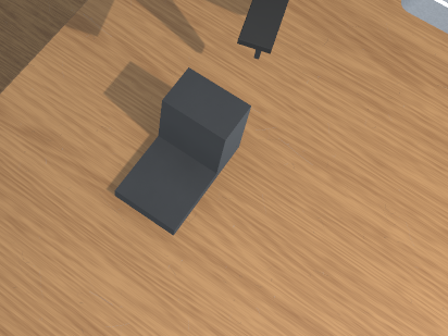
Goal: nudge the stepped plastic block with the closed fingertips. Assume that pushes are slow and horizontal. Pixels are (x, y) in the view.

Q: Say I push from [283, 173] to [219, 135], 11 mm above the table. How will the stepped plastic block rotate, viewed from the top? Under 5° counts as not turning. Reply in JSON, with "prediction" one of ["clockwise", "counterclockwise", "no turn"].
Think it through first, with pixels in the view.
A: In the view, it goes mostly left.
The center of mass is at [194, 137]. Projected to the push's height, it's at [192, 147].
The push's line passes above the center of mass.
Pushing left, above the center of mass, turns it counterclockwise.
Answer: {"prediction": "counterclockwise"}
